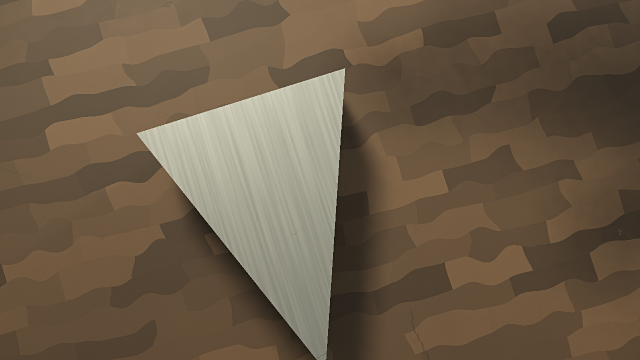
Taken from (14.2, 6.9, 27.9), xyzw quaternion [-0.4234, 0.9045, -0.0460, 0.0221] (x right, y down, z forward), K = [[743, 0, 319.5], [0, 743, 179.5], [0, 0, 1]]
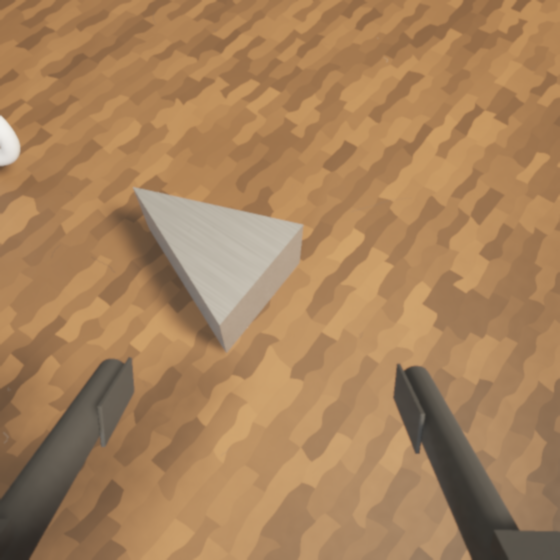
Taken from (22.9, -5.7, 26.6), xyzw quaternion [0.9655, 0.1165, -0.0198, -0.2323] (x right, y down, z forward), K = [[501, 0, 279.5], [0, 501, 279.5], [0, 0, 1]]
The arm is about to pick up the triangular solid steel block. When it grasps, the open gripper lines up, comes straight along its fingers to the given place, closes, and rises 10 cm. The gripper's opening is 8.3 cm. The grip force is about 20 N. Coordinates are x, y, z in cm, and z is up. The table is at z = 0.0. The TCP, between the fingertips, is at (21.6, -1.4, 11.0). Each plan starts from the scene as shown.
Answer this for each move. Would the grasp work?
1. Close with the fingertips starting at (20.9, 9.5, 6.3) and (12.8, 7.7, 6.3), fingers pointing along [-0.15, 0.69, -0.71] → No
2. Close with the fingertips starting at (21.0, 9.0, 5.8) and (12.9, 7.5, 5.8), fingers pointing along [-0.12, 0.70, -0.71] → No
